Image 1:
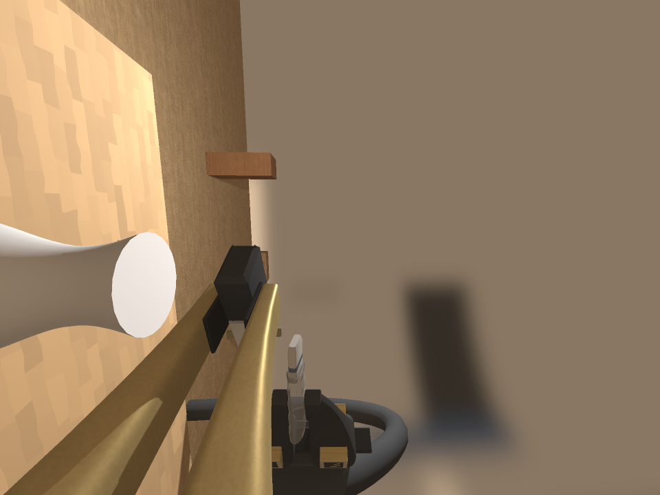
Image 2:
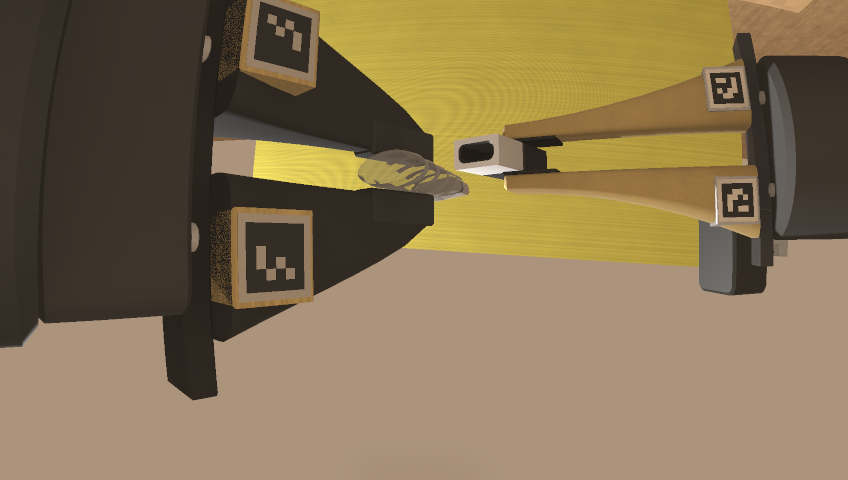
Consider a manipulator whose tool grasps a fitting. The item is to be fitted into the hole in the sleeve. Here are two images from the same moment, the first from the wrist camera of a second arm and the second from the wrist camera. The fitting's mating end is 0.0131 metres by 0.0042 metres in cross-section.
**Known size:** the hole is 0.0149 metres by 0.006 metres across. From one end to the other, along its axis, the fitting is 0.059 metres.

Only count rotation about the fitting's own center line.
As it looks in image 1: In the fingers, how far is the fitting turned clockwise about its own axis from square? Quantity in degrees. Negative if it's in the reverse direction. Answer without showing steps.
+10
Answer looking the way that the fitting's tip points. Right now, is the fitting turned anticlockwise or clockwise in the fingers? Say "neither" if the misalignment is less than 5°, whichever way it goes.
anticlockwise
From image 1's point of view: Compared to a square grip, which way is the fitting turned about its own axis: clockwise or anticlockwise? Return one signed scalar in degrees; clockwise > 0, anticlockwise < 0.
+10
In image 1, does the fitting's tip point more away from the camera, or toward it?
toward
